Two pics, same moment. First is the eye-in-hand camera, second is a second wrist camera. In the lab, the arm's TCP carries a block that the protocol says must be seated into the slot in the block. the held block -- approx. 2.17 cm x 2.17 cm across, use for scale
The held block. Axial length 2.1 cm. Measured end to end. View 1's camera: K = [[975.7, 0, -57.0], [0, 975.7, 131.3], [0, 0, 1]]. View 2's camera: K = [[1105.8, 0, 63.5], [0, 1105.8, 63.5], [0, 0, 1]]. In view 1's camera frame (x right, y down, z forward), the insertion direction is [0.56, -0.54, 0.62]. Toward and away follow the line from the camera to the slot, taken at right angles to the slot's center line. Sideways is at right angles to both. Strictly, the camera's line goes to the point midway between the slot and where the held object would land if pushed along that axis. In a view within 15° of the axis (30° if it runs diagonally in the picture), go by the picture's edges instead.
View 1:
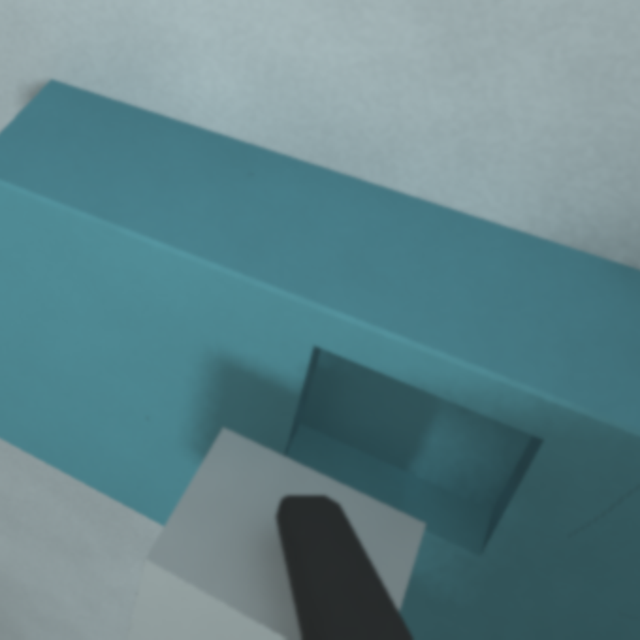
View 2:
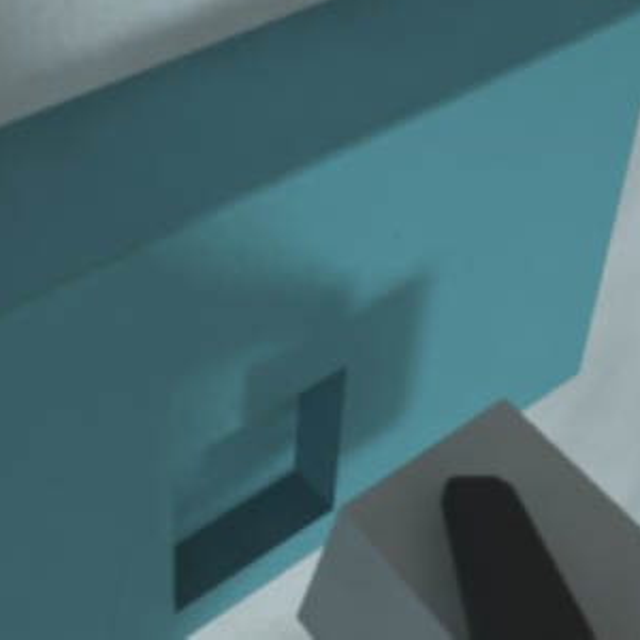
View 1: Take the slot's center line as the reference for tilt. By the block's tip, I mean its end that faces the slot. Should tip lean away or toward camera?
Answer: toward

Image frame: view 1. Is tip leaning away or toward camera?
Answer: away

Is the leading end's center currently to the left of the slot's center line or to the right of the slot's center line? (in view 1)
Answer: left

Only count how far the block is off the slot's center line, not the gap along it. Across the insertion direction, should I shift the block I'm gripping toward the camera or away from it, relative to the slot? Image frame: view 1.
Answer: I should shift it toward the camera.

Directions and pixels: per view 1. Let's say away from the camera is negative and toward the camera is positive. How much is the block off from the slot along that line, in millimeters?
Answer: -6 mm
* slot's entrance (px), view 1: x=398, y=452
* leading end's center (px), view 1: x=297, y=540
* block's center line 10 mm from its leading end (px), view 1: x=268, y=604
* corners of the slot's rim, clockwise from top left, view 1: x=313, y=345, x=544, y=439, x=480, y=556, x=282, y=462
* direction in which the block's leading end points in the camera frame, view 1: [0.57, -0.38, 0.73]
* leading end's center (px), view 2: x=397, y=509
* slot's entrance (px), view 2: x=260, y=490
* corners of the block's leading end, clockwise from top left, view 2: x=339, y=506, x=504, y=396, x=444, y=511, x=295, y=617
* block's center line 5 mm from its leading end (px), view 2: x=435, y=551
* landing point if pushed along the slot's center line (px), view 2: x=307, y=426
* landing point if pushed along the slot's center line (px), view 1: x=332, y=455
